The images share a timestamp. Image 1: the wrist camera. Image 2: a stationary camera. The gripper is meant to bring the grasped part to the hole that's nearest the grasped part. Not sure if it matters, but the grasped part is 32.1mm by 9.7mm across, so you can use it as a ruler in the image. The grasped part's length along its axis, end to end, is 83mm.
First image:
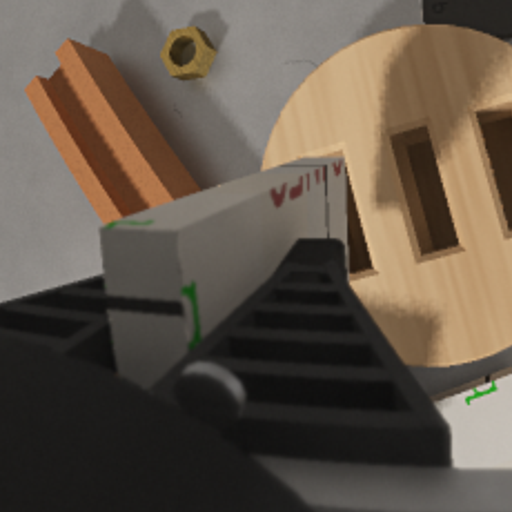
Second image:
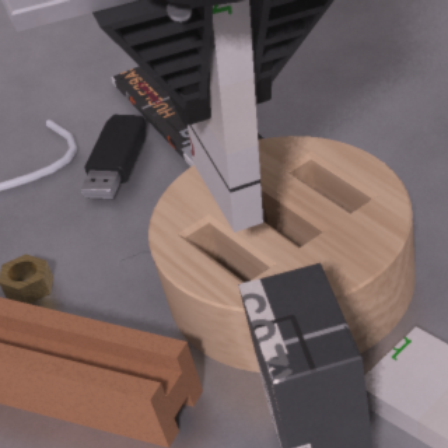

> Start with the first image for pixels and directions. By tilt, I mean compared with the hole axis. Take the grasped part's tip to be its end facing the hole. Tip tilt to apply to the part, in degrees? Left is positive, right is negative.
-3°
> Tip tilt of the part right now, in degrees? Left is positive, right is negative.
+3°
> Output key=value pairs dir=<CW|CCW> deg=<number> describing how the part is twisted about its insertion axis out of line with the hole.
dir=CW deg=16
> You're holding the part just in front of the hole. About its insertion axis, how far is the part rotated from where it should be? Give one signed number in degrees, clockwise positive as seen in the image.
+16°
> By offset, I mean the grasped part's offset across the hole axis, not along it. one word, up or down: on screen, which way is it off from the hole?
down
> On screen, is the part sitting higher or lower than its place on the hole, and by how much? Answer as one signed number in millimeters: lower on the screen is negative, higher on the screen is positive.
-3.1 mm
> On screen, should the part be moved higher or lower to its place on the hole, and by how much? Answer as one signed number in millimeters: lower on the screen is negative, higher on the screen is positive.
+3.1 mm
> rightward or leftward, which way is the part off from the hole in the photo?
rightward
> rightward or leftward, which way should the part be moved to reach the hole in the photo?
leftward
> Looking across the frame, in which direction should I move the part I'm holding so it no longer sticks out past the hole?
To the left.
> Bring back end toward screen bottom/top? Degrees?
Toward screen top, 10°
